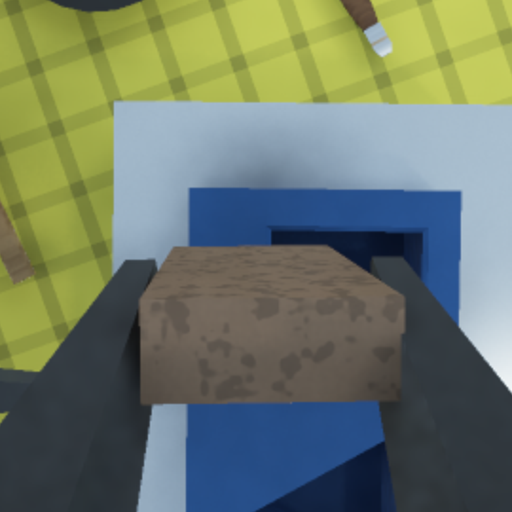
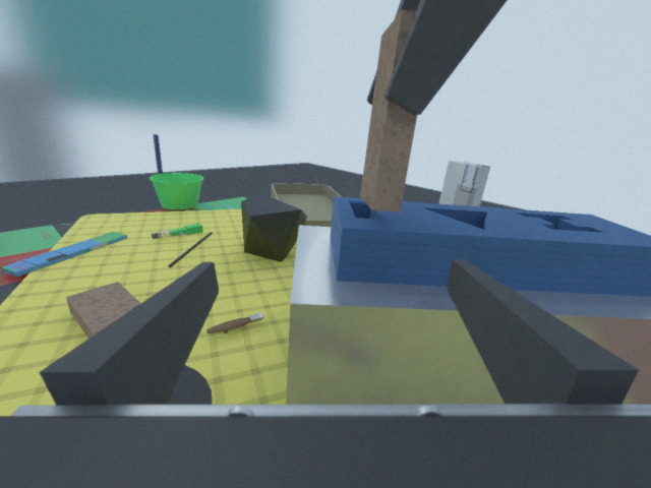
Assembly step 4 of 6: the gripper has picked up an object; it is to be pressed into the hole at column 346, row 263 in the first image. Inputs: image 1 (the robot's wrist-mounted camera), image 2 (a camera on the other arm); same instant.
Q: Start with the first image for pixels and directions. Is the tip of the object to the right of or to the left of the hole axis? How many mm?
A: Left, 18.9 mm
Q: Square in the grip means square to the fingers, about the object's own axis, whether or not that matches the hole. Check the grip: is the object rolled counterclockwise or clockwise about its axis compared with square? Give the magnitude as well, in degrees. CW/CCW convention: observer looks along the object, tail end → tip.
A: Clockwise, 0.4°
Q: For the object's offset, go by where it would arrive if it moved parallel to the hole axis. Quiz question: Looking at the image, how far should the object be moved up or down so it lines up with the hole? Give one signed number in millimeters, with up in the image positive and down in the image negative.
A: +1.8 mm
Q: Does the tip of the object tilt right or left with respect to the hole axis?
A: Left
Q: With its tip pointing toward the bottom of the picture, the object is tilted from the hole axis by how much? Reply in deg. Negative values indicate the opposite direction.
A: -1.0
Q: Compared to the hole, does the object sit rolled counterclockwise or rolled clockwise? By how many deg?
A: Counterclockwise, 1.1°
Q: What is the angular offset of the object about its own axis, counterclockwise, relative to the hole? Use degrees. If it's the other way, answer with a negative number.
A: 1.1
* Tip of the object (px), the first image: (250, 276)
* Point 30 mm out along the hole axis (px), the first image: (364, 279)
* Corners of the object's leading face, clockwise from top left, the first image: (173, 246), (327, 245), (327, 306), (173, 307)
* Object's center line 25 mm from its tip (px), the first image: (256, 295)
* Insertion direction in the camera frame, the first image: [0.02, -0.03, 1.00]
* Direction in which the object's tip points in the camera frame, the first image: [-0.03, -0.04, 1.00]
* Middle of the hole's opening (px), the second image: (364, 209)
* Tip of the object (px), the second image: (378, 203)
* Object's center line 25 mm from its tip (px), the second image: (387, 145)
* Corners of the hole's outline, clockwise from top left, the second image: (349, 200), (371, 202), (383, 218), (356, 217)
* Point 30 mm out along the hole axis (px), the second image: (372, 148)
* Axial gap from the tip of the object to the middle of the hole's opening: 8.2 mm
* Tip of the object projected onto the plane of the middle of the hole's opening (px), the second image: (375, 220)
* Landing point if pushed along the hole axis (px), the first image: (251, 272)
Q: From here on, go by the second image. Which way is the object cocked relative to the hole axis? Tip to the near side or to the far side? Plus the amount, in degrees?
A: Near side, 3.1°
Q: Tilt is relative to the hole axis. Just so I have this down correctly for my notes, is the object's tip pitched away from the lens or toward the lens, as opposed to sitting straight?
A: Toward
